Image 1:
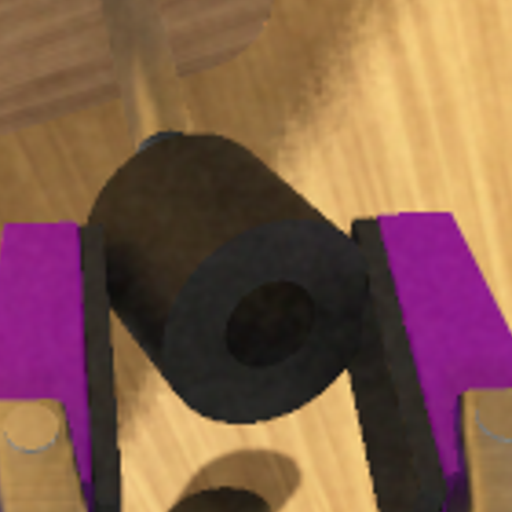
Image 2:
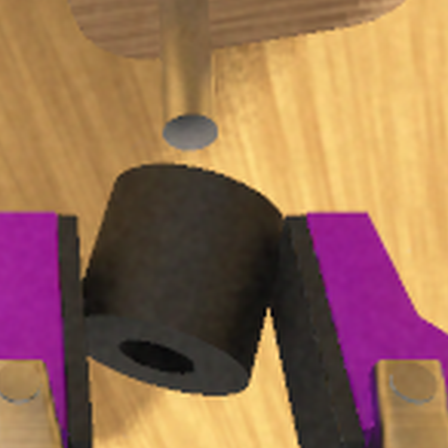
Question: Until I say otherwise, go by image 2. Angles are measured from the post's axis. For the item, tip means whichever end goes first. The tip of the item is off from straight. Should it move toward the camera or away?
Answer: away
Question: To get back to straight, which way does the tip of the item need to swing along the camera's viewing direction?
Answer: Away from the camera
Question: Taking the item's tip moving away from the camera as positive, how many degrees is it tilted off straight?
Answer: -12°
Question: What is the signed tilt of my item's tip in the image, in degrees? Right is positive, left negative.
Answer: 17°
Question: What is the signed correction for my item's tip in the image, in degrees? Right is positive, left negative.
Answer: -17°
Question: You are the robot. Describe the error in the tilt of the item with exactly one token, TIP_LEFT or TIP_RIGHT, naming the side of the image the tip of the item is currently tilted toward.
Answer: TIP_RIGHT
